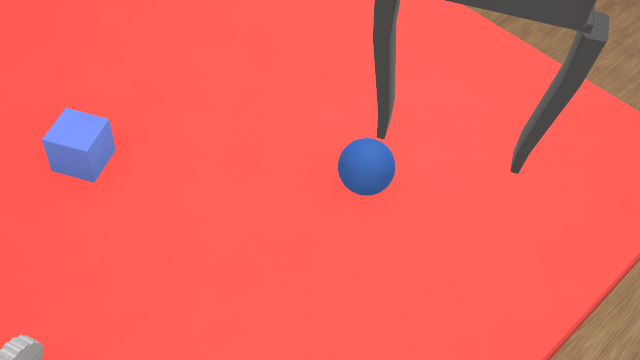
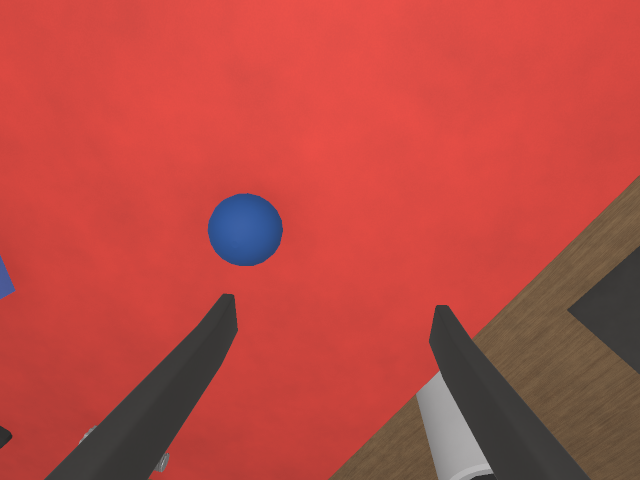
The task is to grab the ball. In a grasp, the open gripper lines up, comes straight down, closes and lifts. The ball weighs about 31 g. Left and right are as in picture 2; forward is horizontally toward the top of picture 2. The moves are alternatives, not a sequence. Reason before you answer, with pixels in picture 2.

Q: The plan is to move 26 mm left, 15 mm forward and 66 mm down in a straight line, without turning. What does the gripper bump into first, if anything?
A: Path of the gripper's tip: (332, 319) to (294, 234)
Height above the table: 87 mm to 21 mm
After 46 mm, a finger hits the ball at (227, 243).
Answer: The ball

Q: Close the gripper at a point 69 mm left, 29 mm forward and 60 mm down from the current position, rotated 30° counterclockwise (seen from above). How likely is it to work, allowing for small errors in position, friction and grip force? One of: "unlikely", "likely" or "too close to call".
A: Open fingertips: (168, 246) and (285, 181)
Their height above the table: 27 mm
Way in: clear.
The fingers overlap it by 18 mm from their tips.
Width at the pads: 42 mm
Once gripped, the pads press on it about 20° from head-on.
Weight: about 31 g
Center of mass: (246, 230), 13 mm horizontally from the middle of where it's gripped
The pads can hold that.
Answer: likely

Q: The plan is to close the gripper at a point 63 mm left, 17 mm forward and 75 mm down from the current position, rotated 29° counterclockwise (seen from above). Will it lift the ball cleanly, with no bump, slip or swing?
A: Open fingertips: (189, 252) and (299, 196)
Their height above the table: 12 mm
Way in: clear.
The fingers overlap it by 35 mm from their tips.
Width at the pads: 46 mm
Once gripped, the pads press on it head-on.
Weight: about 31 g
Center of mass: (246, 230), 2 mm horizontally from the middle of where it's gripped
The pads can hold that.
Answer: Yes.

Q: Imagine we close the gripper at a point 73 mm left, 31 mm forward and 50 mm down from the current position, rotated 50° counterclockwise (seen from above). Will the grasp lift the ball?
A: Open fingertips: (171, 266) and (255, 158)
Their height above the table: 37 mm
Way in: clear.
The fingers overlap it by 7 mm from their tips.
They meet a corner or a slope.
That's too steep for friction to hold.
Answer: No.

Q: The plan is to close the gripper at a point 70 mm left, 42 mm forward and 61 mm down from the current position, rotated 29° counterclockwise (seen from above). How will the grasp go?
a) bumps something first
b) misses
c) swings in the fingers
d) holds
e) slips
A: Open fingertips: (162, 225) and (283, 159)
Their height above the table: 26 mm
Way in: clear.
The fingers overlap it by 13 mm from their tips.
They meet a corner or a slope.
That's too steep for friction to hold.
Answer: e

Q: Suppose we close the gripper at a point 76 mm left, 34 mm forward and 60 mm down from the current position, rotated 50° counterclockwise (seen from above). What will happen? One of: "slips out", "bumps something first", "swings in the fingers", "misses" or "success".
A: Open fingertips: (174, 256) and (255, 150)
Their height above the table: 27 mm
Way in: clear.
The fingers overlap it by 14 mm from their tips.
They meet a corner or a slope.
That's too steep for friction to hold.
Answer: slips out
